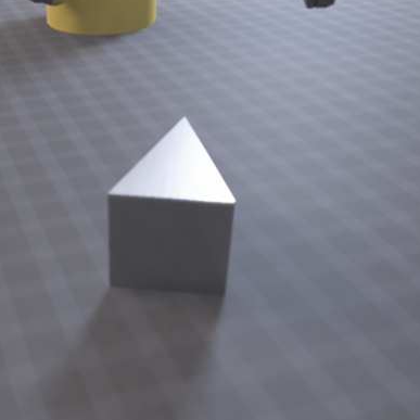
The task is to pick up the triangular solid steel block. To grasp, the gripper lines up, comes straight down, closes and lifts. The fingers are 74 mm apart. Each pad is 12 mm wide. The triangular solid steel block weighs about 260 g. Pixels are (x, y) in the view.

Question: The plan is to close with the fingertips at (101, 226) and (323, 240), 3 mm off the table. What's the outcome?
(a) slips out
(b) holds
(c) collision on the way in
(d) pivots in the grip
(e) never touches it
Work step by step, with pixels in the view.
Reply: Way in: clear.
The fingers overlap it by 30 mm from their tips.
Width at the pads: 19 mm
Once gripped, the pads press on it about 15° from head-on.
Weight: about 260 g
Center of mass: (173, 212), 11 mm horizontally from the middle of where it's gripped
The pads can hold that.
Answer: b
